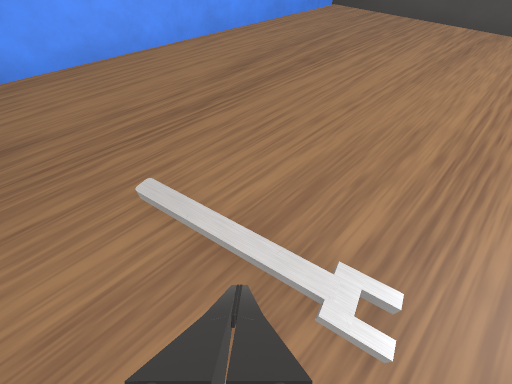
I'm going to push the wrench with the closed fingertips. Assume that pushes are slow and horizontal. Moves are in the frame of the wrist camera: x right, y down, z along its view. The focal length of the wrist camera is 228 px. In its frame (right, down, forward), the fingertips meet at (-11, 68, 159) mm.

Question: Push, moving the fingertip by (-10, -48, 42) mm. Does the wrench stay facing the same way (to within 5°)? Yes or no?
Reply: No
